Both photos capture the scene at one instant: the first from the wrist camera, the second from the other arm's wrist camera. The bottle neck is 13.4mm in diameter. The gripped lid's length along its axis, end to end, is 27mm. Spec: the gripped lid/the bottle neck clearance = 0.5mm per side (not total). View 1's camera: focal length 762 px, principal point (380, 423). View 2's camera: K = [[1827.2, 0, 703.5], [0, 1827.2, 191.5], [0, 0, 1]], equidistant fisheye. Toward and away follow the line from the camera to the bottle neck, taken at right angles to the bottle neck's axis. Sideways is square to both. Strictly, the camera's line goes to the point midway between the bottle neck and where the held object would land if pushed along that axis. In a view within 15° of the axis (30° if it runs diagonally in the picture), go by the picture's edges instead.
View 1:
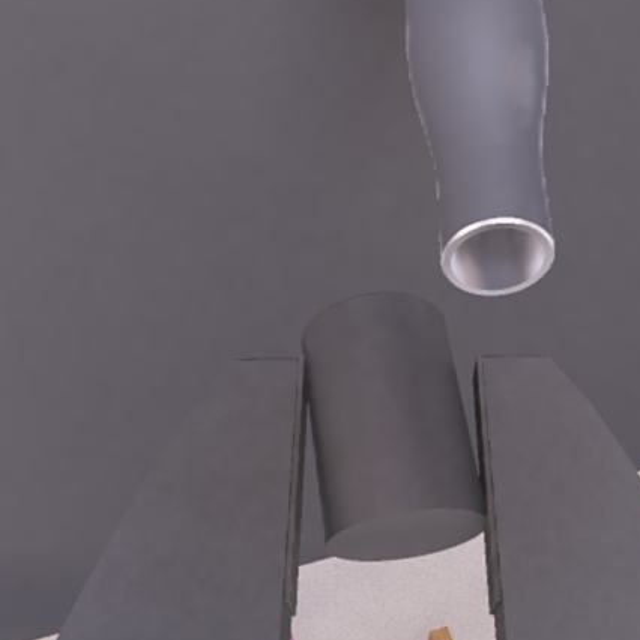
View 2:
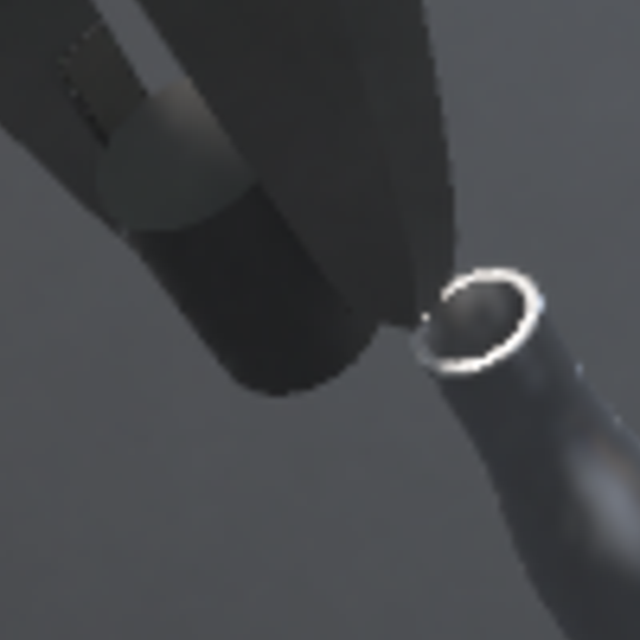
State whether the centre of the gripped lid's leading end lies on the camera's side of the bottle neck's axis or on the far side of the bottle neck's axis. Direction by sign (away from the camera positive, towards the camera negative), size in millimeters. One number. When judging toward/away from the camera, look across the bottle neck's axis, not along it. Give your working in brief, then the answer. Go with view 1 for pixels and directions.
View 1: leading end at (373, 333), bottle neck at (497, 260)
View 2: leading end at (300, 319), bottle neck at (474, 319)
Let g be the gap along the axis, d the offset away from view 1's camera, and s the offset to the right in view 1
s ≈ -15.4 mm
In view 1 it looks 6.8 mm out along the axis: 0.76 g + 0.65 d + 0.07 s = 6.8
In view 2 it looks 8.8 mm out along the axis: 0.76 g - 0.4 d - 0.51 s = 8.8
Solving: g = 4.7 mm, d = 6.6 mm
Answer: 6.6
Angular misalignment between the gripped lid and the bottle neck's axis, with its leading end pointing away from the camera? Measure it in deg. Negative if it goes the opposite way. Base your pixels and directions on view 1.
-5
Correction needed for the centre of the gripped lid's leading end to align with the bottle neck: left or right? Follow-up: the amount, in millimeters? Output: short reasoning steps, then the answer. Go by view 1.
Leading end at (373, 333), bottle neck at (497, 260)
Gap along the axis ≈ 4.7 mm
Pushed straight on, it lands at (373, 303)
Its miss has a component of 125.8 px left
Scale that way ≈ 8.16 px/mm
Offset = 125.8 / 8.16 = 15.4 mm
Answer: Right, 15.4 mm
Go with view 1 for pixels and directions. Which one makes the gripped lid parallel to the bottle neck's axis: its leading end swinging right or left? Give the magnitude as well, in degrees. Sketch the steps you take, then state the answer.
Leading end at (373, 333)
20 mm back along its center line: (398, 482)
If it were straight, that would be at (372, 479)
The difference has a component of 24.2 px right
At about 8.85 px/mm, that's 24.2 / 8.85 = 2.7 mm
Its back end leans asin(2.7 / 20) = 8° that way, so its leading end points left
Answer: Right, 8°
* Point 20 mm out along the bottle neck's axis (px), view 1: (512, 406)
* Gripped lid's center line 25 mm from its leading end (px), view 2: (194, 159)
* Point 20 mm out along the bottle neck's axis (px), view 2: (389, 174)
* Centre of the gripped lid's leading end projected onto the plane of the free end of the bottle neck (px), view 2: (321, 350)
